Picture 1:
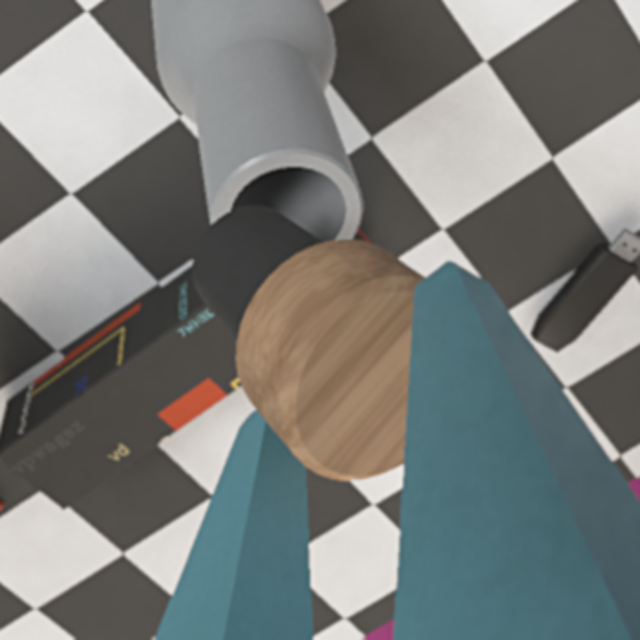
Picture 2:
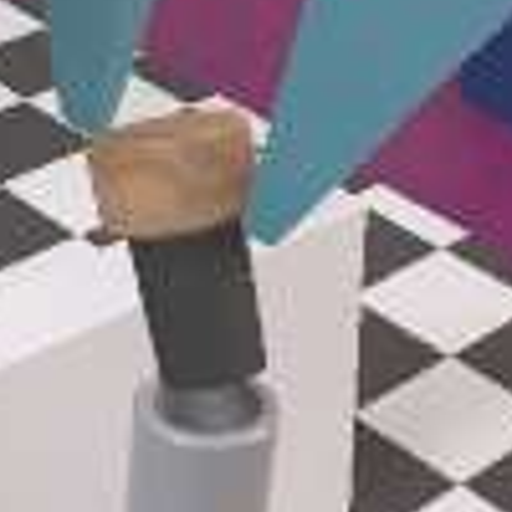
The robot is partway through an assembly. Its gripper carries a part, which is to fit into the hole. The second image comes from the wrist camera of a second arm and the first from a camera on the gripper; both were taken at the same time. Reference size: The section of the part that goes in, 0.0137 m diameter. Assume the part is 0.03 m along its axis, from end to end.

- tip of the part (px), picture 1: [246, 260]
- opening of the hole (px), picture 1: [288, 216]
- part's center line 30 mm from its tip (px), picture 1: [385, 385]
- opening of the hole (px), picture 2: [207, 402]
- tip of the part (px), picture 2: [214, 373]
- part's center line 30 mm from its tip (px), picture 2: [165, 126]
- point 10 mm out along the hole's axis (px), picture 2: [213, 334]
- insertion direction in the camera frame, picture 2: [-0.14, 0.86, 0.50]
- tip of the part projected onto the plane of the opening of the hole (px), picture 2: [208, 429]
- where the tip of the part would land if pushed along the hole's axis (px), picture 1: [238, 217]
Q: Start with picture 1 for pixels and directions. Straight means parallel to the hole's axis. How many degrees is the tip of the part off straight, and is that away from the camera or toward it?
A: 11°, away from the camera
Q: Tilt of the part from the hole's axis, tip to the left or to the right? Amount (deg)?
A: left, 19°
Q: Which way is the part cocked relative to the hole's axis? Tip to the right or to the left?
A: left
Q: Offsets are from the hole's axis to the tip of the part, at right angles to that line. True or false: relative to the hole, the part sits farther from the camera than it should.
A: False
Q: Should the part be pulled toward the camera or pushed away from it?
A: pushed
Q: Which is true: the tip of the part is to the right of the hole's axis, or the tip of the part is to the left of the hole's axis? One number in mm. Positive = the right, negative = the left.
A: -5.7
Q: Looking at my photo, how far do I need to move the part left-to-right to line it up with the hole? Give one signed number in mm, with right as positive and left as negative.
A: +5.7 mm
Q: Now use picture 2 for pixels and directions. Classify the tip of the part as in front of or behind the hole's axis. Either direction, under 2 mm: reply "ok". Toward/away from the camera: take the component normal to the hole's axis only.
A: in front
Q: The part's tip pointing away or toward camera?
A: toward
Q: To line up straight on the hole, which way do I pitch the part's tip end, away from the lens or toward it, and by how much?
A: Away from the lens, 15°
